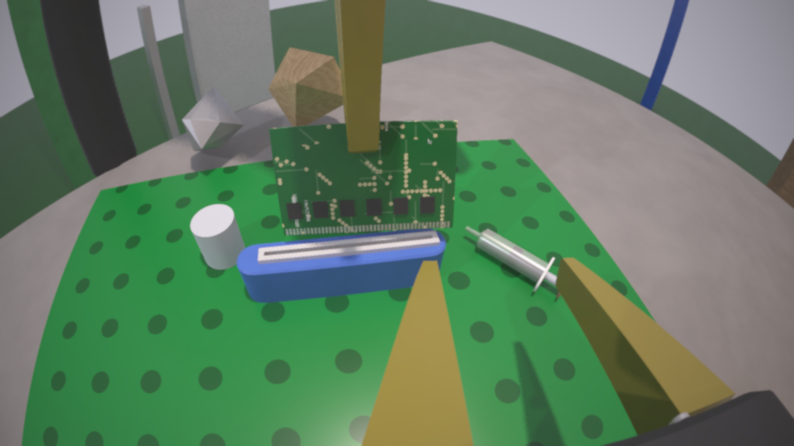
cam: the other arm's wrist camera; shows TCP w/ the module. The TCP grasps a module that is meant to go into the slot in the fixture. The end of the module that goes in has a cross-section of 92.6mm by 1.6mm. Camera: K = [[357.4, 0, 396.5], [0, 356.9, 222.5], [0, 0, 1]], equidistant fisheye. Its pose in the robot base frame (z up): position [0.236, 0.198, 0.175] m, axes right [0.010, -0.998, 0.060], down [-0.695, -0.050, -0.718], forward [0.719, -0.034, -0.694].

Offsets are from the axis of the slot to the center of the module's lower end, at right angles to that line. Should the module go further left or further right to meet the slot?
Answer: left
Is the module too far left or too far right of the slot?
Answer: right
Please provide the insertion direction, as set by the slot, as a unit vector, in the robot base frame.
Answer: [0.00, 0.00, -1.00]
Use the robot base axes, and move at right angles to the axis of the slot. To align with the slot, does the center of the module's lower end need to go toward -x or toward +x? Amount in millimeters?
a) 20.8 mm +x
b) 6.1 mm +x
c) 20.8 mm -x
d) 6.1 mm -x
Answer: d
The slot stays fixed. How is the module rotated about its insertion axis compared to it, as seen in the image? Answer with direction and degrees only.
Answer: clockwise 7 degrees
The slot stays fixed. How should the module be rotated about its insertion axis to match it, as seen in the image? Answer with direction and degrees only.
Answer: counterclockwise 7 degrees
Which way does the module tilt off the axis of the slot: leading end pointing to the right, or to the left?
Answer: Right
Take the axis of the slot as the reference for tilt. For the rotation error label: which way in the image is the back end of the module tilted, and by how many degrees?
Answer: Left, 2°
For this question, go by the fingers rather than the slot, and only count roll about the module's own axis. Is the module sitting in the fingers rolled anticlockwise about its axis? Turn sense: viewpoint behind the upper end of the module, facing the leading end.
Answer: No
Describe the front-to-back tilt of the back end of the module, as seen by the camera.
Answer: Leaning away from the camera
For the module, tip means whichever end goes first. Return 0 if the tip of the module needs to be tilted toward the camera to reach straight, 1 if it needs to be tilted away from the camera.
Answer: 1
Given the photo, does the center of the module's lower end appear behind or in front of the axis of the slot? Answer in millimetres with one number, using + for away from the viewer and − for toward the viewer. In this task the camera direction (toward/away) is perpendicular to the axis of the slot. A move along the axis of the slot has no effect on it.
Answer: +5.0
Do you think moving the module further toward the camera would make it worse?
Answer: No
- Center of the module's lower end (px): [368, 231]
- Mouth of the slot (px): [349, 245]
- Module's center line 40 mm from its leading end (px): [364, 159]
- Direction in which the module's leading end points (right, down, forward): [0.01, 0.90, 0.44]
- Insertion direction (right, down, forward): [-0.06, 0.72, 0.69]
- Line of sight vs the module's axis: 63°
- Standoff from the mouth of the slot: 5.6 mm
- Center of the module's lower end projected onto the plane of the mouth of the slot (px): [368, 238]
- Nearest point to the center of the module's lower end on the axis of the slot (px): [348, 238]
